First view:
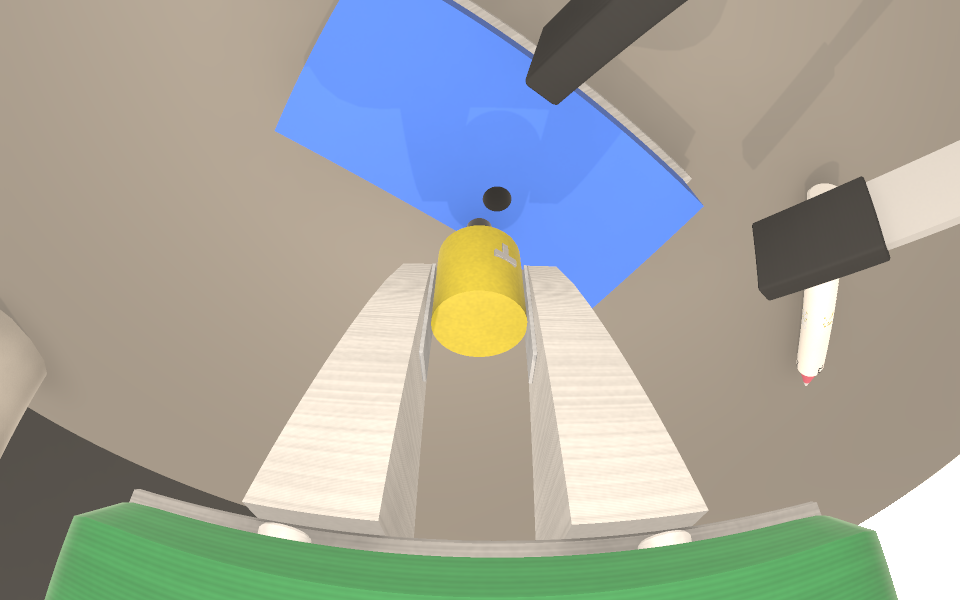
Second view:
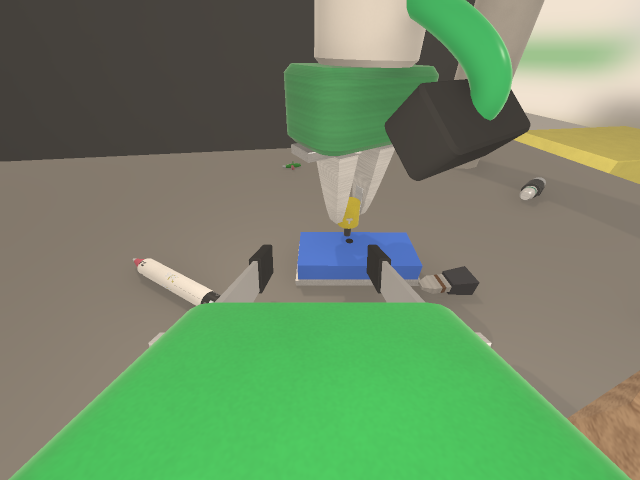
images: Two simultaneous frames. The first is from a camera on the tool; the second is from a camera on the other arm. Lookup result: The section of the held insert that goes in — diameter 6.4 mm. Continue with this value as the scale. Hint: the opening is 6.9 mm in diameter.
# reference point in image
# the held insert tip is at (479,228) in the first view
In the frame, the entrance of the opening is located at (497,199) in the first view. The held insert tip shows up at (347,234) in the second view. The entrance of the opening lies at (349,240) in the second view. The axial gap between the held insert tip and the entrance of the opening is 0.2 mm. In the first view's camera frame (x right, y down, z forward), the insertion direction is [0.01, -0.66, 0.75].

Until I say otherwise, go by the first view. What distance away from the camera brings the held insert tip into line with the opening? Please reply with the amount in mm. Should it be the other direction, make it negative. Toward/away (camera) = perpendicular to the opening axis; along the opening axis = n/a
-8

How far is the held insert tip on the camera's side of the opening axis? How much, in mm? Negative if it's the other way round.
-8

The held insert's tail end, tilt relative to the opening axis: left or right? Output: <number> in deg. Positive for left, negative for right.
-0.4

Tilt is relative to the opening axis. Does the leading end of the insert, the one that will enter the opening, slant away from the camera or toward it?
toward

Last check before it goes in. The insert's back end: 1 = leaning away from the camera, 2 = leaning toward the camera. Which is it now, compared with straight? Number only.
1
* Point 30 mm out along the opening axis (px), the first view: (501,277)
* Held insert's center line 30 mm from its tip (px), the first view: (479,314)
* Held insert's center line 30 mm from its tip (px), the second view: (348,205)
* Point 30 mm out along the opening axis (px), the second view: (352,211)
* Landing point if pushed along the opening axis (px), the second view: (347,234)
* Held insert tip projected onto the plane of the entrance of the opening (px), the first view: (479,227)

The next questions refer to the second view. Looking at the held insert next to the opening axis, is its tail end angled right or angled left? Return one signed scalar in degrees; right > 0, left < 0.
-1.6

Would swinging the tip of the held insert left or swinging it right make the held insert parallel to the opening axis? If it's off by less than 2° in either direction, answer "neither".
neither
